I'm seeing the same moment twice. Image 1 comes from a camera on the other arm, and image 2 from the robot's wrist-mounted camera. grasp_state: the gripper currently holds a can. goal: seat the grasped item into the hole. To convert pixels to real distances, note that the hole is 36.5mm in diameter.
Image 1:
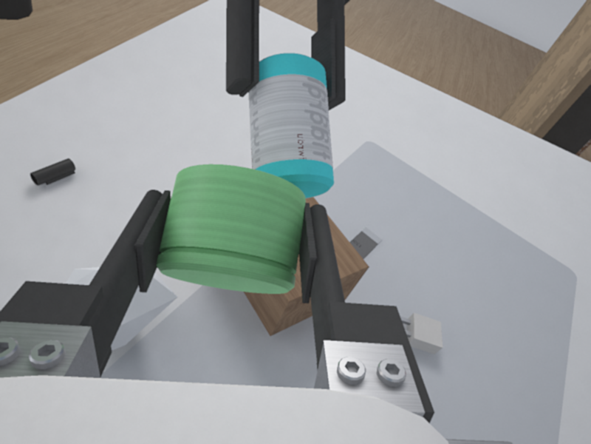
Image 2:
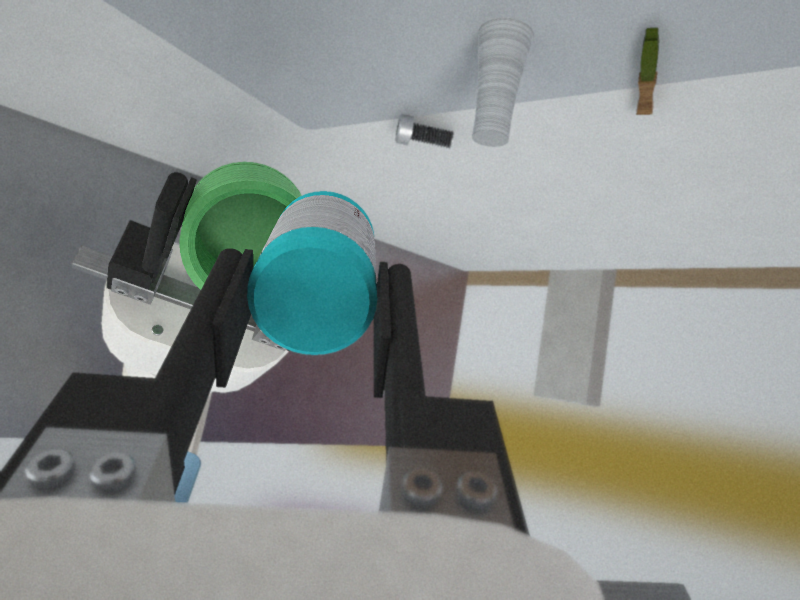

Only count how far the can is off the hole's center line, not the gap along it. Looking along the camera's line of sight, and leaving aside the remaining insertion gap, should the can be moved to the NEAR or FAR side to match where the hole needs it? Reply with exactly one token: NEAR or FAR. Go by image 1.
NEAR
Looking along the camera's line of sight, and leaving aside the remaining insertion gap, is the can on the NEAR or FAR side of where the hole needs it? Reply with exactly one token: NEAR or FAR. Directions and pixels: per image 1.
FAR
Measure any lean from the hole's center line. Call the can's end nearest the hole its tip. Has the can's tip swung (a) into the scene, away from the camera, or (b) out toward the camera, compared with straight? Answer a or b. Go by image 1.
a
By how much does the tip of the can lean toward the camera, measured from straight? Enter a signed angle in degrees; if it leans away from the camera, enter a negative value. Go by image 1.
-4.7°
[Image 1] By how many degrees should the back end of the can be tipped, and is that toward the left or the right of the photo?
11.6°, toward the right.
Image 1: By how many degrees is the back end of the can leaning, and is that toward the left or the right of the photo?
11.6°, toward the left.
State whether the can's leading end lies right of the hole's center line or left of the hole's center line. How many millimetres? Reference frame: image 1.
19.3 mm right
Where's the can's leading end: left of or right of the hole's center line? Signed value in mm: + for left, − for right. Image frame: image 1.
-19.3
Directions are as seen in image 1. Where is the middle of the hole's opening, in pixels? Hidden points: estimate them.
[241, 191]
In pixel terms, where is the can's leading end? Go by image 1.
[293, 191]
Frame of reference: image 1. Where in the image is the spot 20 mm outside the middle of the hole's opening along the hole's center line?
[250, 141]
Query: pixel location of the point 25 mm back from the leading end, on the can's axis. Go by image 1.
[290, 132]
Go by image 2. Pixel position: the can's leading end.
[325, 238]
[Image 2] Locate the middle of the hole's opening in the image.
[251, 247]
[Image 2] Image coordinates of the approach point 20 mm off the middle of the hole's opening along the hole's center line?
[254, 269]
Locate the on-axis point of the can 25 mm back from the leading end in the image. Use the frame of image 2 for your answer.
[320, 264]
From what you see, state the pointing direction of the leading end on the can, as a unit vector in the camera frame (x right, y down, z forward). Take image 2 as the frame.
[-0.06, -0.42, 0.91]
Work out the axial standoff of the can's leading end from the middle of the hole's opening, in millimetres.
9.0
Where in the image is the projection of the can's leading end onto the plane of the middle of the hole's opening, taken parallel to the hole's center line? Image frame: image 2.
[321, 229]
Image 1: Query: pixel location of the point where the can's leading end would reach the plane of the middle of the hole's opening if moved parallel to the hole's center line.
[290, 212]
